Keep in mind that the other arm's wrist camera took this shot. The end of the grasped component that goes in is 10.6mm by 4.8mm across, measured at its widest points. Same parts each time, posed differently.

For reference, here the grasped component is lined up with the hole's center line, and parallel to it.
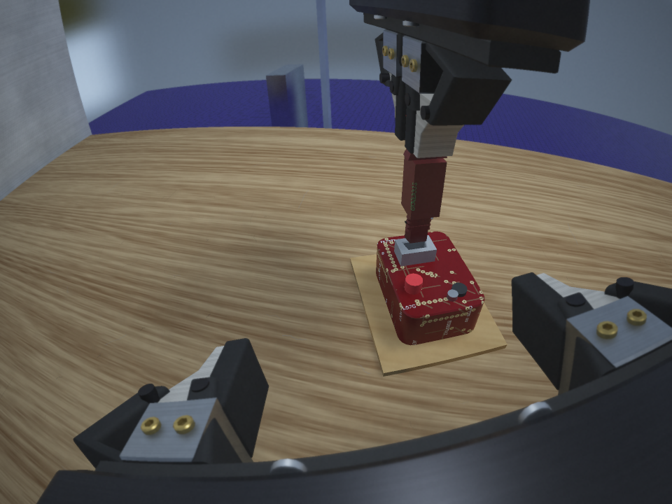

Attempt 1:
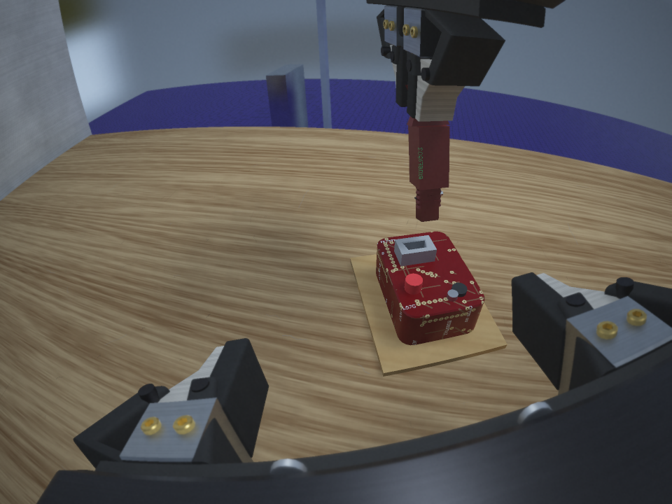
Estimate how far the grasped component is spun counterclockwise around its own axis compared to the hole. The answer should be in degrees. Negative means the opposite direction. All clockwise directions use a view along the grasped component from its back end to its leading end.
-0.3

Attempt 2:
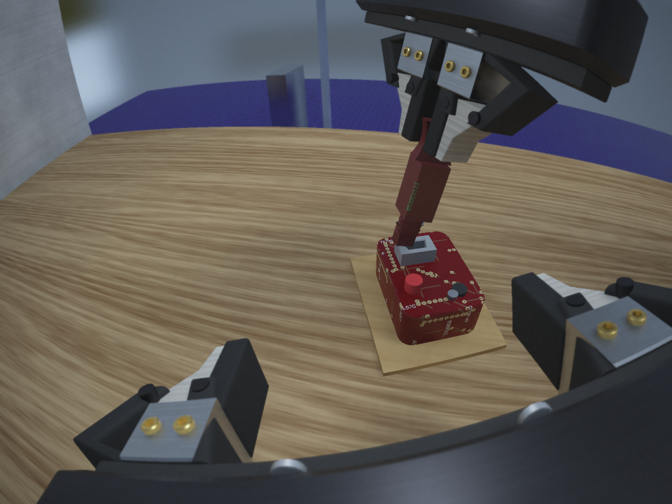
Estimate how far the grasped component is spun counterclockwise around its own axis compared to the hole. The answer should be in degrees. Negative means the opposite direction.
0.1

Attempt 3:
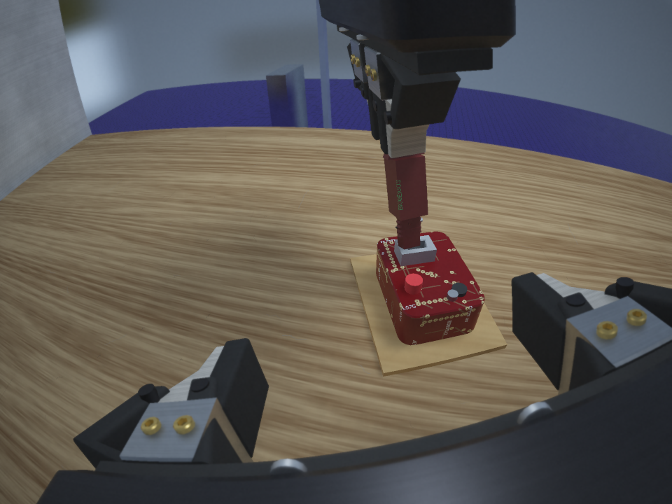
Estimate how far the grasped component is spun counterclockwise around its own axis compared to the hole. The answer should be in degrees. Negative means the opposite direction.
6.2

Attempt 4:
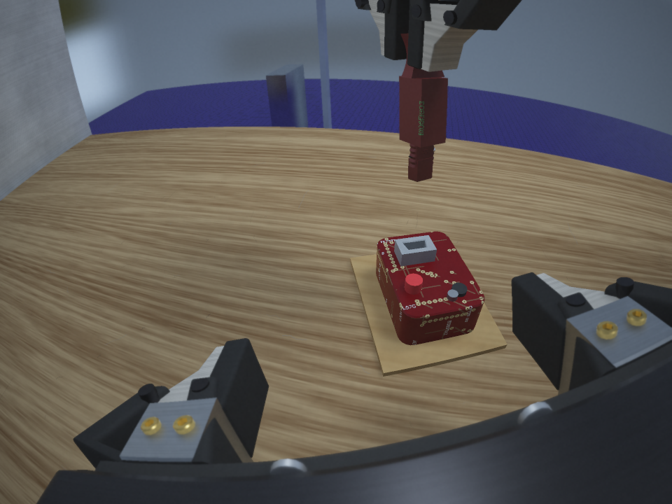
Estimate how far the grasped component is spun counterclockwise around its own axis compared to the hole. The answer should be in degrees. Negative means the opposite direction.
19.7

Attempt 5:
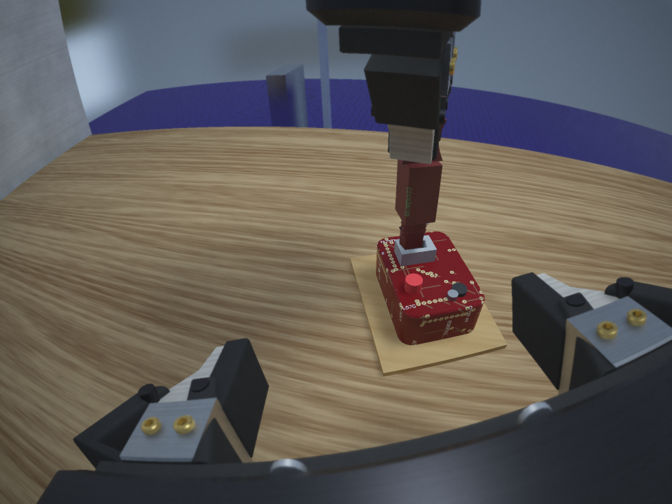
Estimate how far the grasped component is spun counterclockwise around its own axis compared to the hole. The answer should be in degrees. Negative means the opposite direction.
1.7

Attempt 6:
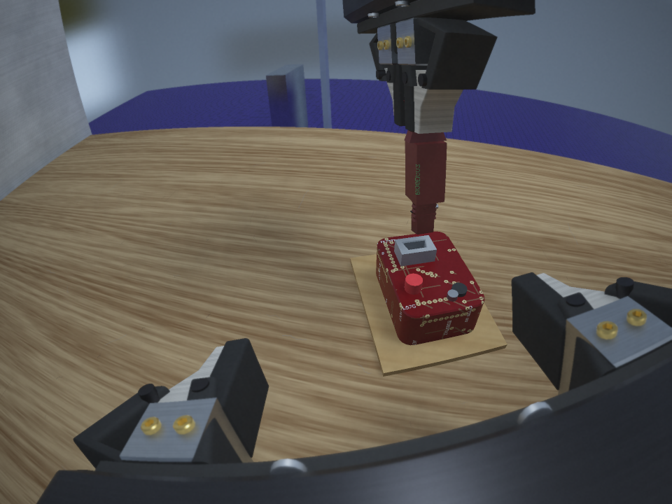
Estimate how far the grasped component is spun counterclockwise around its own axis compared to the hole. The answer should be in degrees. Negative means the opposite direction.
2.4

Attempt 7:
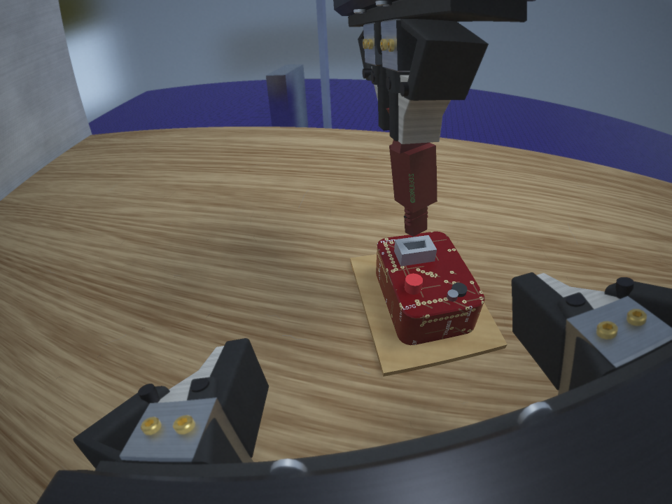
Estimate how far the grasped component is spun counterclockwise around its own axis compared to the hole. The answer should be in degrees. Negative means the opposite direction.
19.1
